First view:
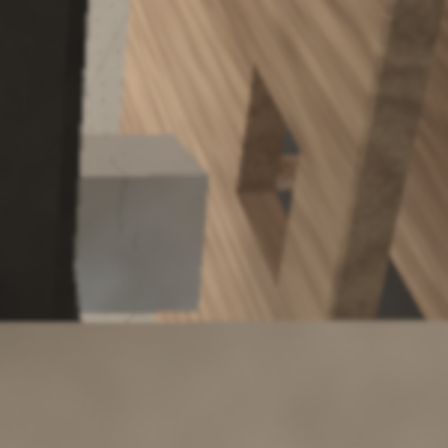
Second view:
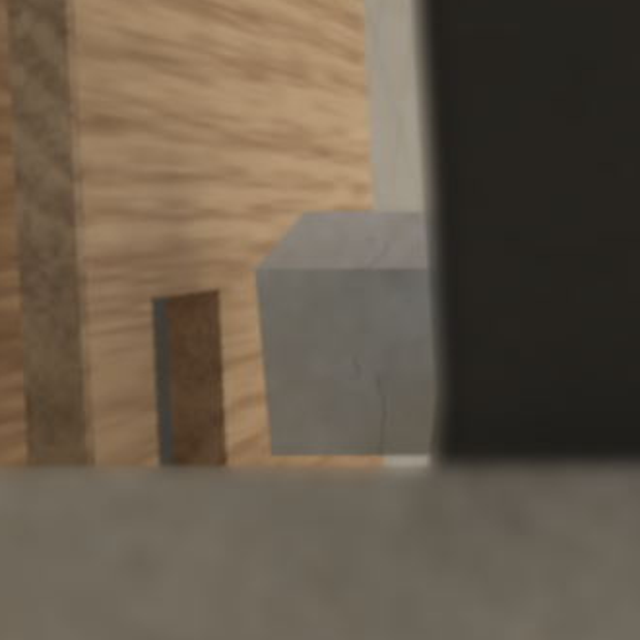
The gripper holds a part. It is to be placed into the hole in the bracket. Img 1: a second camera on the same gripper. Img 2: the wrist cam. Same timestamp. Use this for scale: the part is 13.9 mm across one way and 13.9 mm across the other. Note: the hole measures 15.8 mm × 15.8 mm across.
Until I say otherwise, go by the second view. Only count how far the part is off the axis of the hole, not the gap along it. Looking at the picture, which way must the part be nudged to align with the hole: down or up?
Down
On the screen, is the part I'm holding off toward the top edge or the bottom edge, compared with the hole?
top
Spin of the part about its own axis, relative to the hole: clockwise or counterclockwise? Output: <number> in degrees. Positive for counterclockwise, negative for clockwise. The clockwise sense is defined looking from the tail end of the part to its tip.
16
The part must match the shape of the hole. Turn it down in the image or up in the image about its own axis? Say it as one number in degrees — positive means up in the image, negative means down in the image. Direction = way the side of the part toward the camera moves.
16
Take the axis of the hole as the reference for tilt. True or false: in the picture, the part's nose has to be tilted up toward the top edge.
False
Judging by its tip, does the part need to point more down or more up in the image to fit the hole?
down
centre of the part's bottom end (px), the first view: (185, 220)
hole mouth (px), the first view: (265, 173)
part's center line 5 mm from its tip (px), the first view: (134, 220)
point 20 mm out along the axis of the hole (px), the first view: (59, 180)
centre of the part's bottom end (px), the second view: (288, 329)
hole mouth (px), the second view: (191, 401)
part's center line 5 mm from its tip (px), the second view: (356, 329)
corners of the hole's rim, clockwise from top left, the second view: (151, 298), (219, 289), (228, 494), (161, 526)
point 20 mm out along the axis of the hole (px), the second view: (464, 389)
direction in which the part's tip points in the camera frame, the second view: [-1.00, 0.00, 0.01]
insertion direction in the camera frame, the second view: [-1.00, 0.04, 0.01]
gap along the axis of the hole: 7 mm
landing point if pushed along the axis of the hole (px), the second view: (186, 334)
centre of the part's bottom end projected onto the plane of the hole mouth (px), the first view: (260, 217)
